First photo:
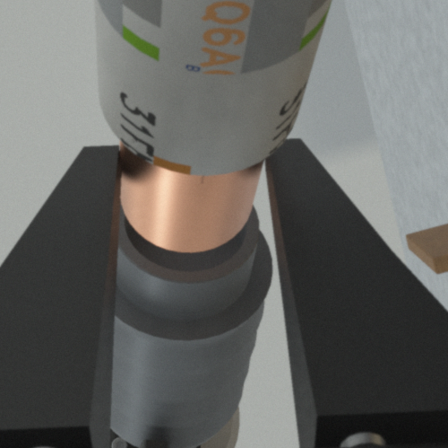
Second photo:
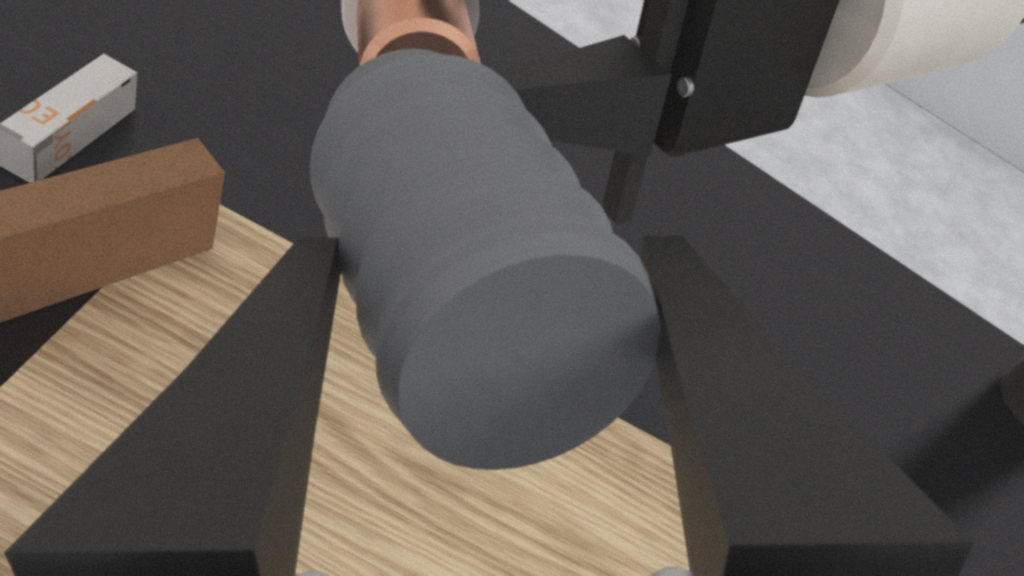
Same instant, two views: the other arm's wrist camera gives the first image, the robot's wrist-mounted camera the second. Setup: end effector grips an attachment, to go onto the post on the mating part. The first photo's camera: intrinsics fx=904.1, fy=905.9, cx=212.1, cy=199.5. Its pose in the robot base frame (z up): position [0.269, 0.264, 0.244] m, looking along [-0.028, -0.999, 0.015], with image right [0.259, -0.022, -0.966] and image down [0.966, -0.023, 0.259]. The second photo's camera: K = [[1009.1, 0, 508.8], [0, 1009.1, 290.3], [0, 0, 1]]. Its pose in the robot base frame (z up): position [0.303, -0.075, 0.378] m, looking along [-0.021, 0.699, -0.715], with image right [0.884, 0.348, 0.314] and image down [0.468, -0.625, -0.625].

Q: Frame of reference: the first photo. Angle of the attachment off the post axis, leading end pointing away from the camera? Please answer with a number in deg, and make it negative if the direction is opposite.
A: +10.8
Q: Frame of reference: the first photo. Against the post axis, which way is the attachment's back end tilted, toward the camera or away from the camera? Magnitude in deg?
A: 10.8 degrees toward
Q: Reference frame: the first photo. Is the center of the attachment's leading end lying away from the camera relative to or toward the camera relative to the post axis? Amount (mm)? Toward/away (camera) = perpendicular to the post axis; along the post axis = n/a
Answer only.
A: 4.2 mm away
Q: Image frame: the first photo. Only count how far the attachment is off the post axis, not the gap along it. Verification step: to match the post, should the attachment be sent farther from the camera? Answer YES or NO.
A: NO
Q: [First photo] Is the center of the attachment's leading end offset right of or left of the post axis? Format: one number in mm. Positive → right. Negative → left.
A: +0.5
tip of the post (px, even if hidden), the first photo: (186, 197)
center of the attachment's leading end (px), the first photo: (186, 221)
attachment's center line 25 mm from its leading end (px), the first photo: (177, 287)
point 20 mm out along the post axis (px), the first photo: (180, 243)
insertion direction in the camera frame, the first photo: [0.09, -0.48, -0.87]
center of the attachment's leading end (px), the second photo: (405, 126)
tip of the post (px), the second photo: (421, 80)
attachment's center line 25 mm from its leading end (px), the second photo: (440, 192)
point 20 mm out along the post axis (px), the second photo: (428, 127)
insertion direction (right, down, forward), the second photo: [-0.13, -0.61, 0.78]
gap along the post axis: 17.6 mm
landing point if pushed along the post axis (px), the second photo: (401, 84)
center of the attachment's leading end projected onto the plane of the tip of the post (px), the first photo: (191, 179)
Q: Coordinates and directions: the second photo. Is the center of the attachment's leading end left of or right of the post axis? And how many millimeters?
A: 4.2 mm left
